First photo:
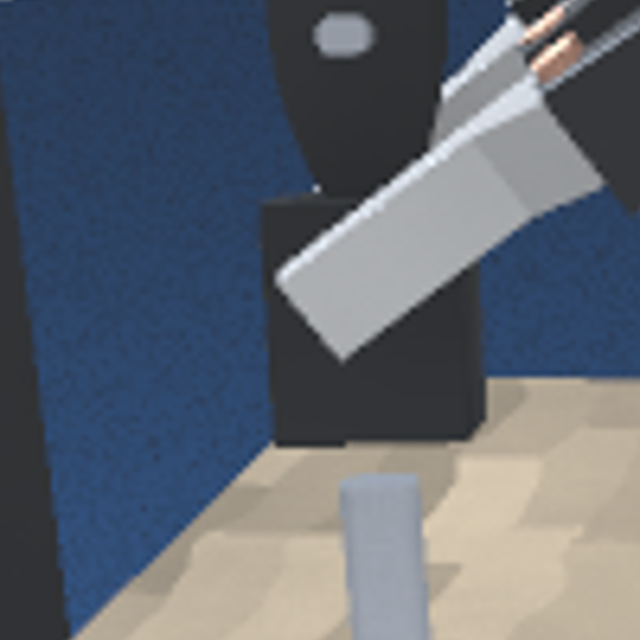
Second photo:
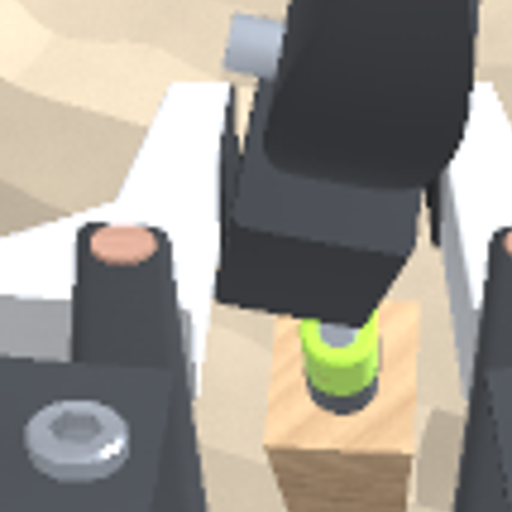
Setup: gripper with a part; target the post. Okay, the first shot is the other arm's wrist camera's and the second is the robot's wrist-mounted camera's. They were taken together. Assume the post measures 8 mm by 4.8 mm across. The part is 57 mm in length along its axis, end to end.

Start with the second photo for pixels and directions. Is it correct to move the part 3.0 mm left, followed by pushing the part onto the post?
No. That move goes the wrong way. Swing the part's upper end 10° left and 2° away from the camera, pivoting on its leading end. Roll it 4° counterclockwise, as seen from its upper end. Shift the part 3.0 mm right. Then slide it straight on.
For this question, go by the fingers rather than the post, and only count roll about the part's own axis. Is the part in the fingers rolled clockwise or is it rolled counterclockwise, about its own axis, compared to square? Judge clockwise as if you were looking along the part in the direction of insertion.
clockwise
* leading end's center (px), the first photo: (382, 434)
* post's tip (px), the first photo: (378, 481)
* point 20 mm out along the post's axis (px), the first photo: (362, 283)
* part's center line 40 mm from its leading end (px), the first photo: (358, 8)
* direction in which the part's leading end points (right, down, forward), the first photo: [0.04, 0.98, 0.21]
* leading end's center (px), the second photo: (302, 234)
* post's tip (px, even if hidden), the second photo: (333, 247)
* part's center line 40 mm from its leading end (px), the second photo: (373, 54)
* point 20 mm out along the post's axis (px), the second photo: (327, 171)
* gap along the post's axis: 5.8 mm
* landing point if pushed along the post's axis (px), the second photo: (305, 254)
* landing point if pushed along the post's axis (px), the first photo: (386, 491)
